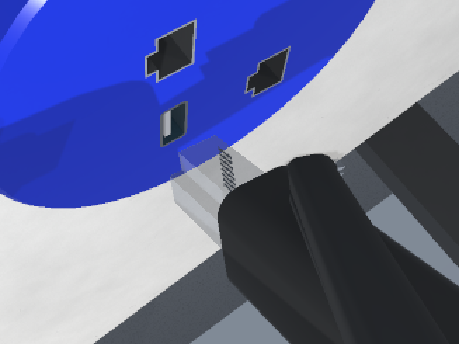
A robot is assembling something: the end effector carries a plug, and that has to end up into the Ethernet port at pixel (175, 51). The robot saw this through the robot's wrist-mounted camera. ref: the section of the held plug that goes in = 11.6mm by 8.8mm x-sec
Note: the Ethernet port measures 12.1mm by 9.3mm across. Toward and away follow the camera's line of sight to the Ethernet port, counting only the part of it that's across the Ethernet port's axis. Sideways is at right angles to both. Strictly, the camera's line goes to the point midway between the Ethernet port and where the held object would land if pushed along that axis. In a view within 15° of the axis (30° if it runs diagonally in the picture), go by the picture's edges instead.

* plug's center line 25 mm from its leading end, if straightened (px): (303, 316)
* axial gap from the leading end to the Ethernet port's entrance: 21.4 mm
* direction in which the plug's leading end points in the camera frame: [-0.44, -0.33, 0.84]
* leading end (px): (201, 173)
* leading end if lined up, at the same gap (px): (249, 146)
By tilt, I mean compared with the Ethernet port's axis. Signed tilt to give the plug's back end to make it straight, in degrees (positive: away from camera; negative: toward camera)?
+26°
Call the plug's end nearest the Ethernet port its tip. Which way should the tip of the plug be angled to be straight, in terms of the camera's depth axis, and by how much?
Toward the camera, 26°
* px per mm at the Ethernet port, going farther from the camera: 2.8
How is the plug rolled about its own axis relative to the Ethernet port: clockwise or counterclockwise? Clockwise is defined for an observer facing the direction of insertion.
clockwise
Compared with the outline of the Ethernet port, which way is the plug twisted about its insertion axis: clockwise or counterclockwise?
It's twisted clockwise.
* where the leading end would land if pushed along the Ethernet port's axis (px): (131, 75)
